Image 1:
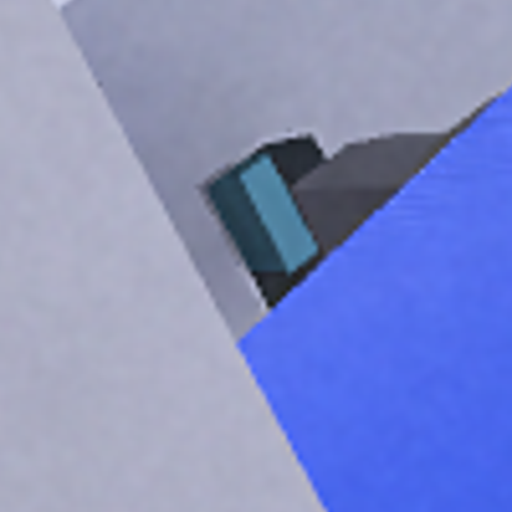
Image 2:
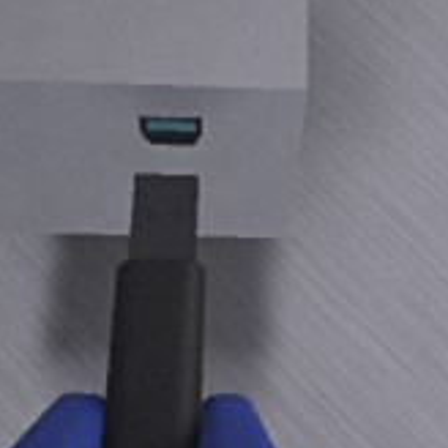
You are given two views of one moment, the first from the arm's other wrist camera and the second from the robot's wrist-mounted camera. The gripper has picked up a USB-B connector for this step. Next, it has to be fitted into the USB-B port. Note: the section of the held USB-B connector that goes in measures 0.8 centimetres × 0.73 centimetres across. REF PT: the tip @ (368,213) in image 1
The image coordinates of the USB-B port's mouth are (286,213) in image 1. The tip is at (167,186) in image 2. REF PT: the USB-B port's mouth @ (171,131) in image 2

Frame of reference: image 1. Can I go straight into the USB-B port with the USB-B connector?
Yes. It's lined up and straight, so slide it straight in.
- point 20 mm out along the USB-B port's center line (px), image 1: (494,213)
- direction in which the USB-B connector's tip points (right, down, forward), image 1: [-0.65, 0.15, 0.75]
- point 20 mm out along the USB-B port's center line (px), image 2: (162,271)
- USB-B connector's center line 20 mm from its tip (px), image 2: (158,335)
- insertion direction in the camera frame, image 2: [-0.02, -0.86, 0.51]
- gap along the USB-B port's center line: 8.3 mm
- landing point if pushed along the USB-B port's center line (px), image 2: (171,131)
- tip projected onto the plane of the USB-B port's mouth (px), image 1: (286,213)
